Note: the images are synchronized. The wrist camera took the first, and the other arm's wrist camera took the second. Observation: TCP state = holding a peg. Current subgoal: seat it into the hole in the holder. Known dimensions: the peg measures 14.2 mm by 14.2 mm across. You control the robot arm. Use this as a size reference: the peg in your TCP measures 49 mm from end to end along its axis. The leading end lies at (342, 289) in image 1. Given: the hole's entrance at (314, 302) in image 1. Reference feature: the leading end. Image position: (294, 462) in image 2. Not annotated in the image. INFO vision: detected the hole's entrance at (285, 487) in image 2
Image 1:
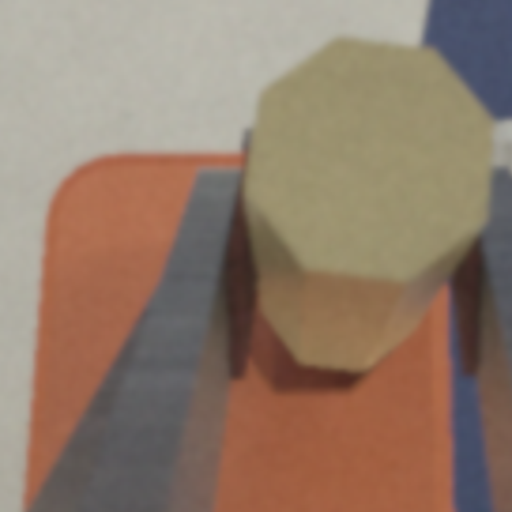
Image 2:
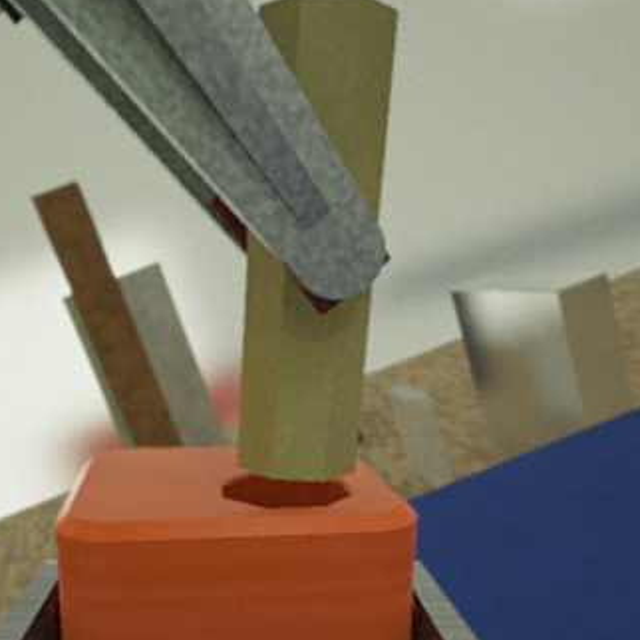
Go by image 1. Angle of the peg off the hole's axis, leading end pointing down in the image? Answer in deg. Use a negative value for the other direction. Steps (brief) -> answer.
Leading end at (342, 289)
30 mm back along its center line: (356, 221)
If it were straight, that would be at (338, 241)
The difference has a component of 19.6 px up in the image
At about 14.02 px/mm, that's 19.6 / 14.02 = 1.4 mm
Its tail end leans asin(1.4 / 30) = 3° that way, so its leading end points down in the image
Final answer: +3
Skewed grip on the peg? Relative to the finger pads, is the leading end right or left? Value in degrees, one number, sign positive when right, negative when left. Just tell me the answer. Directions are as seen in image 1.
-3
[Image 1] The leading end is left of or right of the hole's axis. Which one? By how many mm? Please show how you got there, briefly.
Leading end at (342, 289), hole at (314, 302)
Gap along the axis ≈ 3.9 mm
Pushed straight in, it lands at (342, 294)
Its miss has a component of 27.4 px right
Scale that way ≈ 10.42 px/mm
Offset = 27.4 / 10.42 = 2.6 mm
Final answer: 2.6 mm right
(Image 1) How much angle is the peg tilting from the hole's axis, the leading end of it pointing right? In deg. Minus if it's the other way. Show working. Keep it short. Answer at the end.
Leading end at (342, 289)
30 mm back along its center line: (356, 221)
If it were straight, that would be at (338, 241)
The difference has a component of 18.4 px right
At about 13.94 px/mm, that's 18.4 / 13.94 = 1.3 mm
Its tail end leans asin(1.3 / 30) = 2° that way, so its leading end points left
Final answer: -2
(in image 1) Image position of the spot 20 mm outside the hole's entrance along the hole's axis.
(307, 276)
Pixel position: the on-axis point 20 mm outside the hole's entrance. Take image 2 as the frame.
(286, 330)
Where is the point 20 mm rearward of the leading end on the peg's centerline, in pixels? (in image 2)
(306, 297)
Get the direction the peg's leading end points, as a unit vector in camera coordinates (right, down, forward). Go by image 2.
[-0.04, 0.96, 0.27]
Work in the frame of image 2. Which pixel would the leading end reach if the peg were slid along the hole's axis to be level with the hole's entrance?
(294, 493)
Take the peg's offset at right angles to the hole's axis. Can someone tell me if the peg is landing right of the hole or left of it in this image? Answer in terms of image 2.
It's landing right of it.
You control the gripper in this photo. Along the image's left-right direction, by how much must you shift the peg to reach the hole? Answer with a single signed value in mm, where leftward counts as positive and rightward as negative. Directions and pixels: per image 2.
+1.2 mm
